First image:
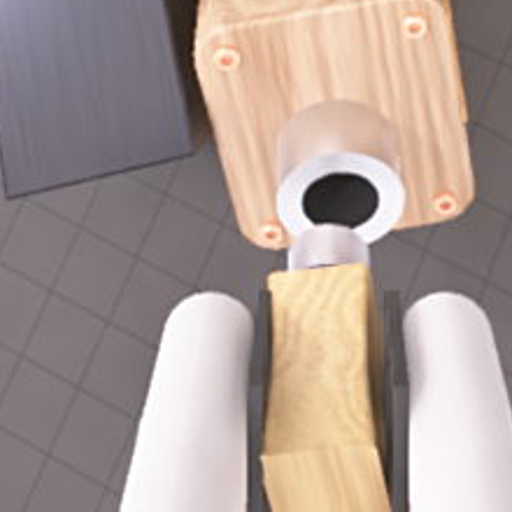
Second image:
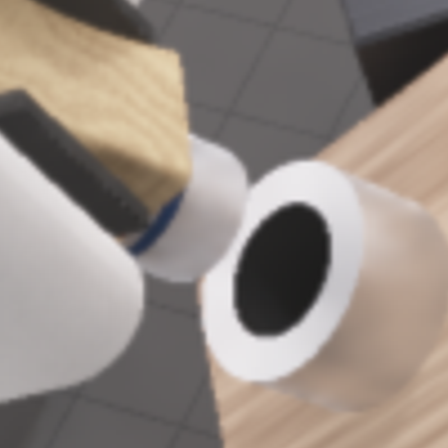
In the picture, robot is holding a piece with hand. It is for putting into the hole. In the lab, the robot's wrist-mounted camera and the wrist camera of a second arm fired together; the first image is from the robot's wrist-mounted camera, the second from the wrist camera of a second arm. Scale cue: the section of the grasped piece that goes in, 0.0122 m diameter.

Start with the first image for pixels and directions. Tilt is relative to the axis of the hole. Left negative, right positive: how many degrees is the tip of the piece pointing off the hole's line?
3.0°
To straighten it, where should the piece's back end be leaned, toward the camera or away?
It should be leaned toward the camera.
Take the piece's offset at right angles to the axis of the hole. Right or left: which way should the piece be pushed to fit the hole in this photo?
It should be pushed to the right.
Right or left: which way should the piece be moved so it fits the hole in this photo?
right
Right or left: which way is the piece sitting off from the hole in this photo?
left
